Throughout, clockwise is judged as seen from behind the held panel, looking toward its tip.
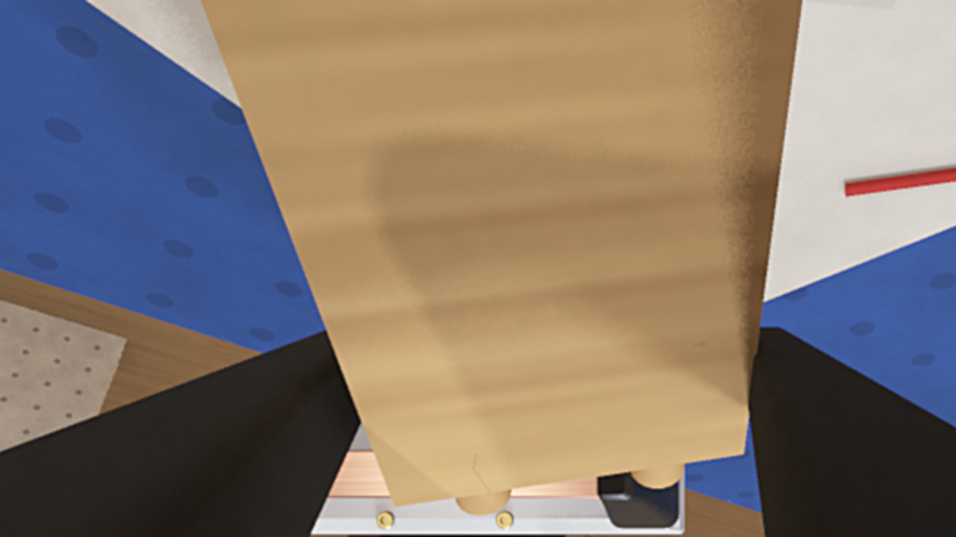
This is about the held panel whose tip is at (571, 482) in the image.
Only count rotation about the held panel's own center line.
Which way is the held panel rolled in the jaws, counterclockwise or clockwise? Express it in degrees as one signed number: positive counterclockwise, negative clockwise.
12
